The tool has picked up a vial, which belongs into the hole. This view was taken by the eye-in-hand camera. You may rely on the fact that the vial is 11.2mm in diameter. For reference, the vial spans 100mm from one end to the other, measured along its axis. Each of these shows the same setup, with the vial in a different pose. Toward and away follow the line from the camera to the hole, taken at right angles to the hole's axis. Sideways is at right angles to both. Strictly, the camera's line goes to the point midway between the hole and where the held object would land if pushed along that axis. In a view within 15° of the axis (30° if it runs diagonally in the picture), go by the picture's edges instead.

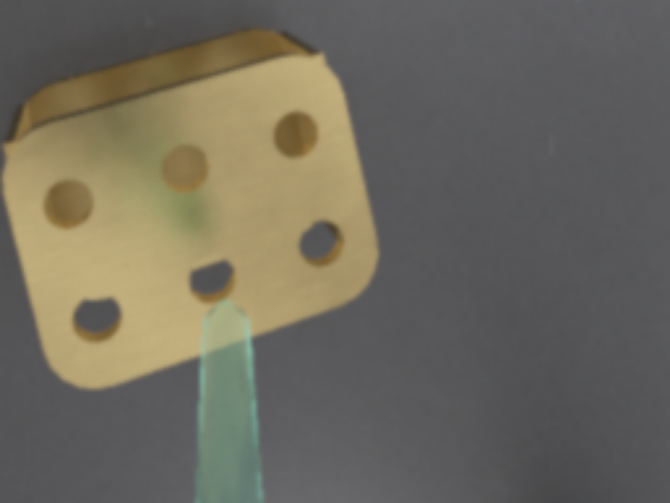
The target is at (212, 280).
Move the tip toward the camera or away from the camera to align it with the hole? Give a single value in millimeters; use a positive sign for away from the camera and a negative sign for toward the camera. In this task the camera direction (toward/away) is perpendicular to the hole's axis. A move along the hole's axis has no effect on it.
+3.0
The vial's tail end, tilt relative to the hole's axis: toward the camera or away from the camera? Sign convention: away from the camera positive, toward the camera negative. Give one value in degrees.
-3.6

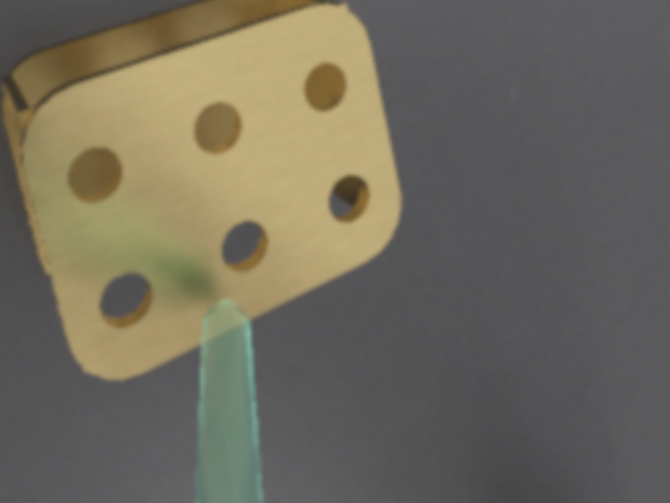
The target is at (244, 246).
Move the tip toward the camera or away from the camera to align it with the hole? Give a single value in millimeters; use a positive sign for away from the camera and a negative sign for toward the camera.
-5.7
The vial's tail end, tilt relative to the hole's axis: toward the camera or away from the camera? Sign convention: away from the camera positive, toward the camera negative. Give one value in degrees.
-14.5

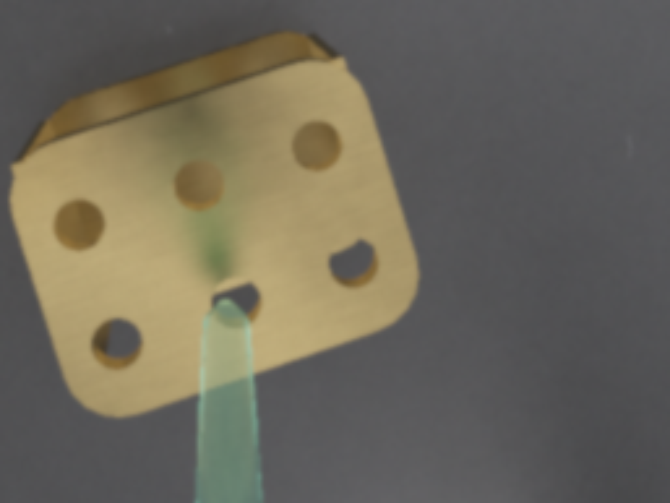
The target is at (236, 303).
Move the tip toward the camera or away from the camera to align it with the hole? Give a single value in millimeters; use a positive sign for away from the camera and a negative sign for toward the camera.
+3.4

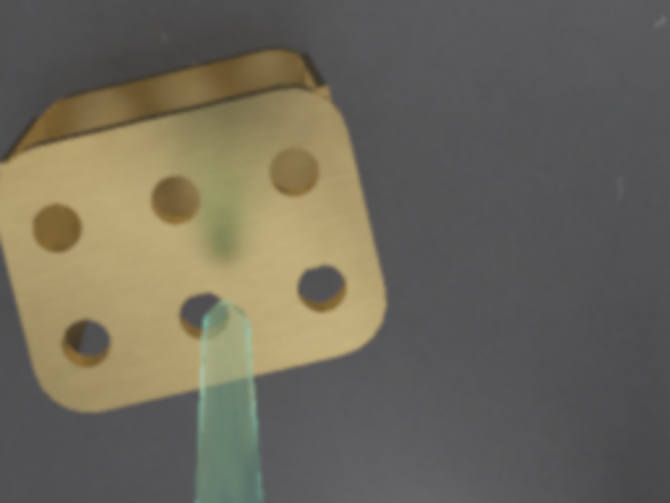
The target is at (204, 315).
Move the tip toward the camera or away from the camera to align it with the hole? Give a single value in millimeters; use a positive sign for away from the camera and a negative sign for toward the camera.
+9.6
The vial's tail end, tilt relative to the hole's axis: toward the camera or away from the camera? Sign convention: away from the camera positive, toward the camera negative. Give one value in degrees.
-2.1

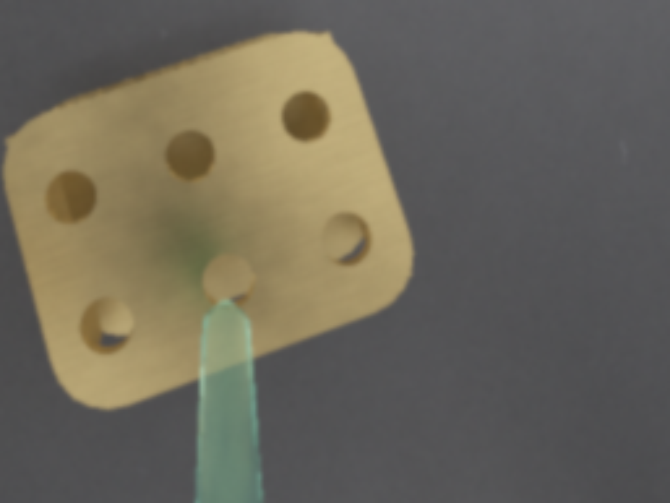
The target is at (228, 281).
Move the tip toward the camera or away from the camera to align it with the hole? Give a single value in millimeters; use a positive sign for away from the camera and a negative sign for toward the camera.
-4.5
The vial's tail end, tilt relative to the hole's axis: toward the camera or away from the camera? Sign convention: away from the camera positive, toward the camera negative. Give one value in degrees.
+9.3

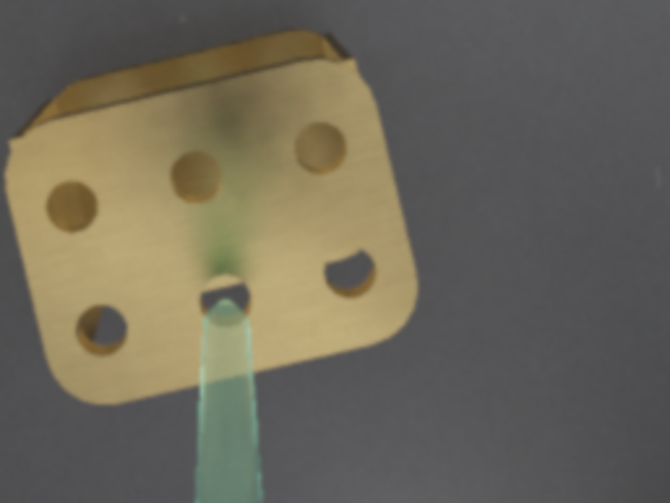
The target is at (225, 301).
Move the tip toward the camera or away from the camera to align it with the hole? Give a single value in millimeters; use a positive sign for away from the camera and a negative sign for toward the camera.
0.0
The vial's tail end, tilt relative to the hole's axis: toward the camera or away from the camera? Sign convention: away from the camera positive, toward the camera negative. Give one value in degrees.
0.0

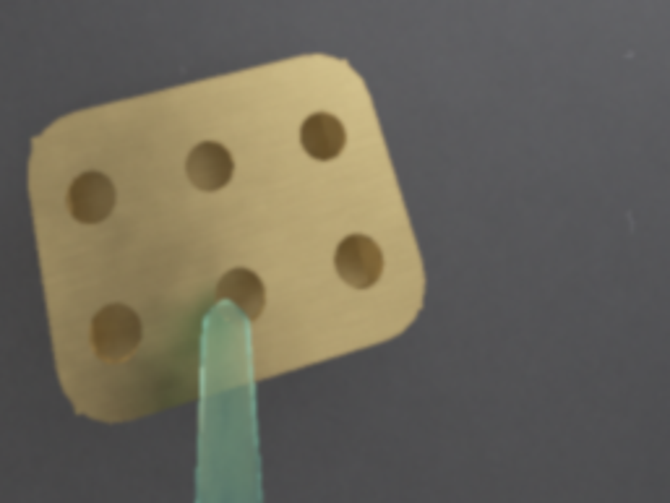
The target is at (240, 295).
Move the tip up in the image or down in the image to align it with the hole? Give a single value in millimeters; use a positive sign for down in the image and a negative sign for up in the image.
-1.6
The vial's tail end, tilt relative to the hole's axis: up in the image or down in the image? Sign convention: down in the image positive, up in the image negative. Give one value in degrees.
+20.9

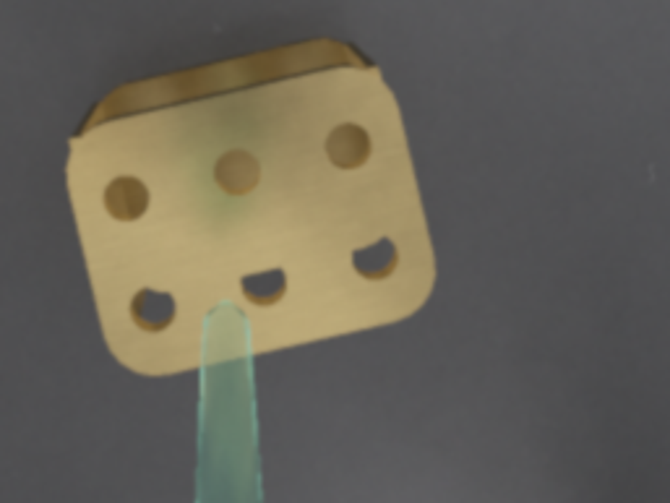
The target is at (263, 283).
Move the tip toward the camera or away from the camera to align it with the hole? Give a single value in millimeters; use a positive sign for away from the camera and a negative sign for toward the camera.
+7.4
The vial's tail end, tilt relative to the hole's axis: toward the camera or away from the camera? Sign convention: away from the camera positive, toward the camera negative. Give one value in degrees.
0.0
